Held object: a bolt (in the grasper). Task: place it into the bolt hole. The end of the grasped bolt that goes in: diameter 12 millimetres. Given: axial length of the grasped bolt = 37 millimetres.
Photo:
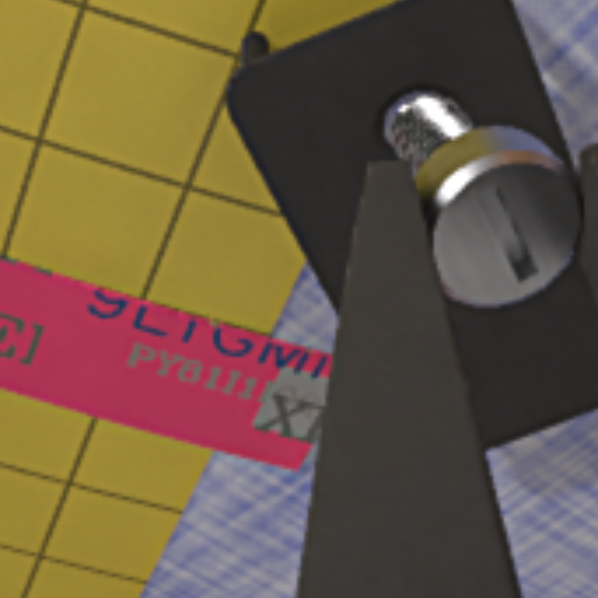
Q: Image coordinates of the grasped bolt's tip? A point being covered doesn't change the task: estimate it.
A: (426, 129)
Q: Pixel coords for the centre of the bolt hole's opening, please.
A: (422, 127)
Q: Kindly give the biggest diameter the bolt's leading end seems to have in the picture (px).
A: 74
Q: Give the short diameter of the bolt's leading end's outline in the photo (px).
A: 64
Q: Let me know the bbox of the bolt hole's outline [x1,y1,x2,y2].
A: [384, 94, 459, 160]
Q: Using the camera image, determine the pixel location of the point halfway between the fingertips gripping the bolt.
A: (493, 201)
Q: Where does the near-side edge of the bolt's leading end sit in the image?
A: (416, 97)
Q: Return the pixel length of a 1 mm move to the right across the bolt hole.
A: 6.2
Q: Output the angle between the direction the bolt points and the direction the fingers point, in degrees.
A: 11
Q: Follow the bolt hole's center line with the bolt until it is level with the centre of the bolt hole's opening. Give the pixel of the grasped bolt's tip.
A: (420, 107)
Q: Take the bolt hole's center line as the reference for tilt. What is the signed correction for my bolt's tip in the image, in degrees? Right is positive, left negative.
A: 10°
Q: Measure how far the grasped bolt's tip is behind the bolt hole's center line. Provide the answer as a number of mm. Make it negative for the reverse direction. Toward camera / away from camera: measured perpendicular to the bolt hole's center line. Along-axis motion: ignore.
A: -3.7
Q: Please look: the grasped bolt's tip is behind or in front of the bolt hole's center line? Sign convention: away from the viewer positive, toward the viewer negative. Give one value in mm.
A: -3.7
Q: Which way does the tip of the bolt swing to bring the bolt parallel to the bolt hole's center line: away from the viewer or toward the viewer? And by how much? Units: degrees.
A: 5 degrees toward
